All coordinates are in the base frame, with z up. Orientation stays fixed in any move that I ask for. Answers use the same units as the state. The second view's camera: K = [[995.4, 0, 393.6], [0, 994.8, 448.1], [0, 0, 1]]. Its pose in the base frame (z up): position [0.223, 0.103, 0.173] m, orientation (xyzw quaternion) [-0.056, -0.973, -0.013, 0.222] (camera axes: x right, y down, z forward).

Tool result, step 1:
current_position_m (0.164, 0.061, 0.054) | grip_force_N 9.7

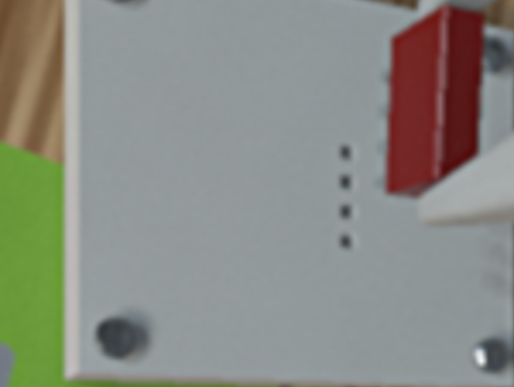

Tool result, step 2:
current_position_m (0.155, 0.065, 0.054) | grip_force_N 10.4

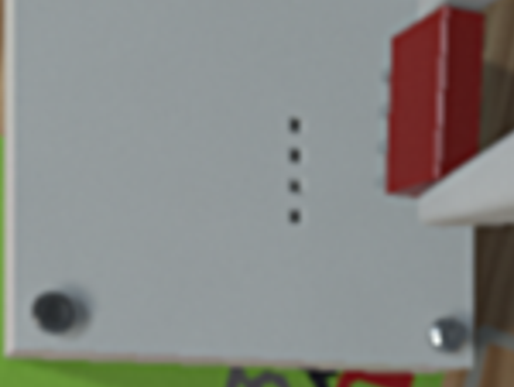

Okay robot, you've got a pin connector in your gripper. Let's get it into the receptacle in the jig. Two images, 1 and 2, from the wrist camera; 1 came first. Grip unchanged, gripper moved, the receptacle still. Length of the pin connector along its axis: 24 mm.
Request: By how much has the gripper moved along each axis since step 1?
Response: (-0.009, 0.004, 0.000)
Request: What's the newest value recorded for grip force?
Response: 10.4 N
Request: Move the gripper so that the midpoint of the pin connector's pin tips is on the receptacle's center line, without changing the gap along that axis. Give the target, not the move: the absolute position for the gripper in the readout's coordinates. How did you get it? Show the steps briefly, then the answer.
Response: Now at (0.155, 0.065, 0.054)
Move by (0.005, 0.000, 0.000)
x: 0.155 + 0.005 = 0.160
y: 0.065 + 0.000 = 0.065
z: 0.054 + 0.000 = 0.054
Answer: (0.160, 0.065, 0.054)
